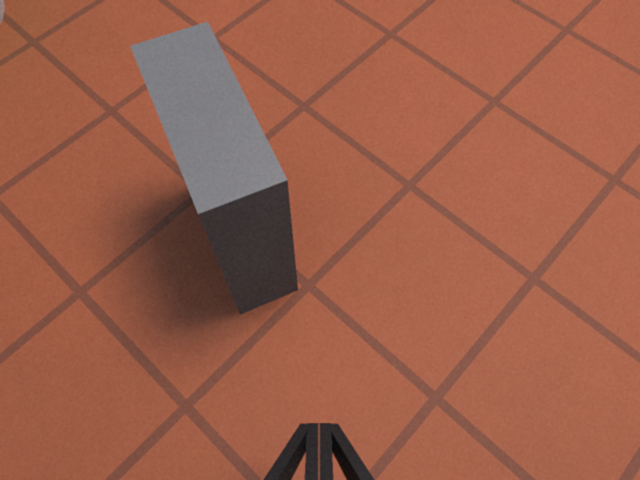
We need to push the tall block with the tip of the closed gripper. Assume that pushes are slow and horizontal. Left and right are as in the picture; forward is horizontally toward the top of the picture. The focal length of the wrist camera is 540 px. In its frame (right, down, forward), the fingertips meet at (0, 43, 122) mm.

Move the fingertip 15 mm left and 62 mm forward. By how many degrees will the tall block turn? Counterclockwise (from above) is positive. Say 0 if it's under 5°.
6
